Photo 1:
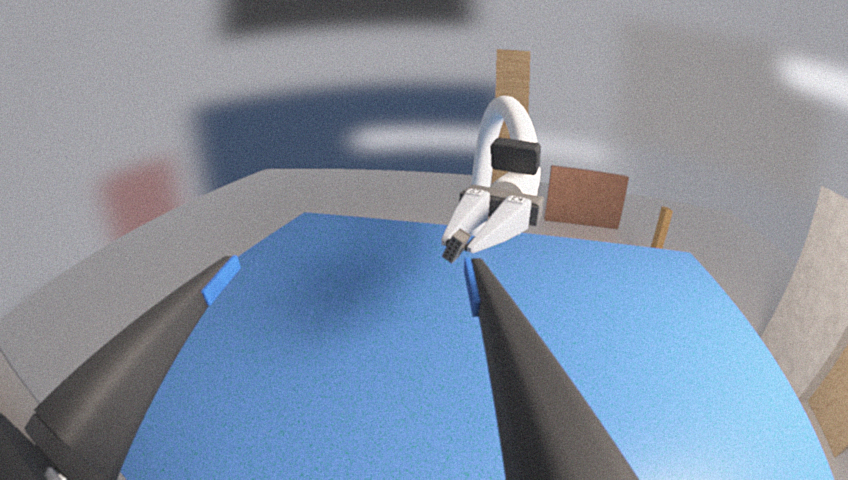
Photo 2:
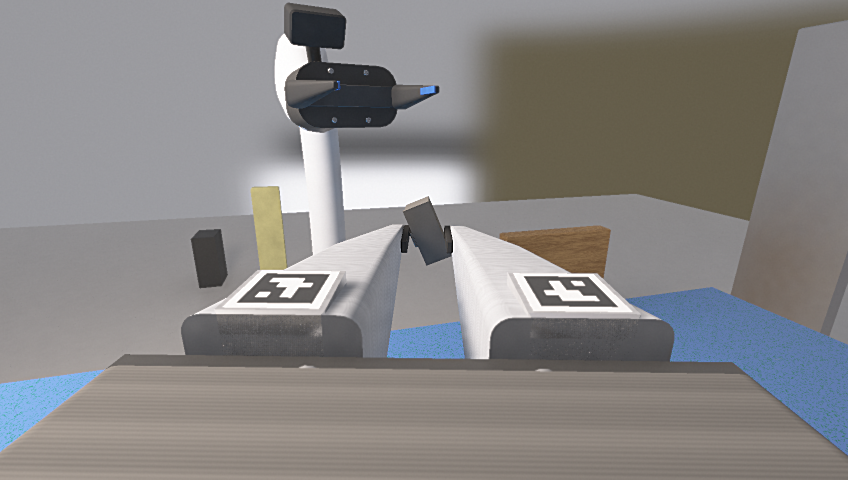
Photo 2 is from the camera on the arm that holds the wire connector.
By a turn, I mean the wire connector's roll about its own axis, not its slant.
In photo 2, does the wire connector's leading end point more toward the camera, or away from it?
Away

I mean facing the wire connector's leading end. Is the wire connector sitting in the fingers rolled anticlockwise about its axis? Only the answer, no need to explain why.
No

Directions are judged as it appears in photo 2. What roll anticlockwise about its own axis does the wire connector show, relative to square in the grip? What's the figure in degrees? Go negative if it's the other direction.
23

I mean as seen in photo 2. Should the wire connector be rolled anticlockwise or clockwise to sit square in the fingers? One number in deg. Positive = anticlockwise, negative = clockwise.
-23

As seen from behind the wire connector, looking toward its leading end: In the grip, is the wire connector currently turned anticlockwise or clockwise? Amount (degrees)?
Anticlockwise, 23°
